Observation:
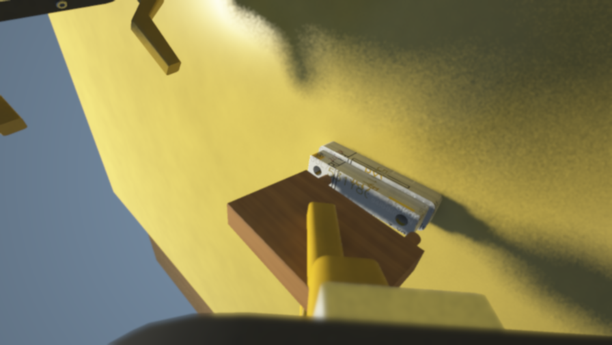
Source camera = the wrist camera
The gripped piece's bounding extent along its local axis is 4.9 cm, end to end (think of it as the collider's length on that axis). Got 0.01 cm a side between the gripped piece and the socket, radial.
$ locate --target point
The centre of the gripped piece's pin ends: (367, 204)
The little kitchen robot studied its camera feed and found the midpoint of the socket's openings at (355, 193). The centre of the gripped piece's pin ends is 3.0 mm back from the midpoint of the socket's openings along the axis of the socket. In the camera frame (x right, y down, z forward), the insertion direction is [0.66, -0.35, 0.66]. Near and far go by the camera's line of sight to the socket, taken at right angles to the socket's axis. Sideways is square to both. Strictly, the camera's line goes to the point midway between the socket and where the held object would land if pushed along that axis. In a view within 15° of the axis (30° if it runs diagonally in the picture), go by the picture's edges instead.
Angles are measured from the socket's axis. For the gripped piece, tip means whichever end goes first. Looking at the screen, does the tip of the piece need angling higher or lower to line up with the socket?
Higher

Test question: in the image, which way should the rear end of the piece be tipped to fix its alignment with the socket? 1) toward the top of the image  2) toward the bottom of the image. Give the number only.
2

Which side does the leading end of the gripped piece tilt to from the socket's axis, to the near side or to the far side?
Near side

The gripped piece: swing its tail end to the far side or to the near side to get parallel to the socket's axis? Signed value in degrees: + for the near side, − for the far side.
2

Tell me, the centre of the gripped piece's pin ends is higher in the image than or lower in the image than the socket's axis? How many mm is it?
7 mm lower

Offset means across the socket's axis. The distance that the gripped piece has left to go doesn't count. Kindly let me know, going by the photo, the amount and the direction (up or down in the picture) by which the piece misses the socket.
Down, 7 mm

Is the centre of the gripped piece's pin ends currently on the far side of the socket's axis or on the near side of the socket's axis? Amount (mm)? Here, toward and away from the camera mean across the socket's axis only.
4 mm to the near side
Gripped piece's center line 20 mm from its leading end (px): (336, 225)
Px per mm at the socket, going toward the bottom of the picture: 2.3
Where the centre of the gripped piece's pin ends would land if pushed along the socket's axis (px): (370, 201)
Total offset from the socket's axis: 8 mm
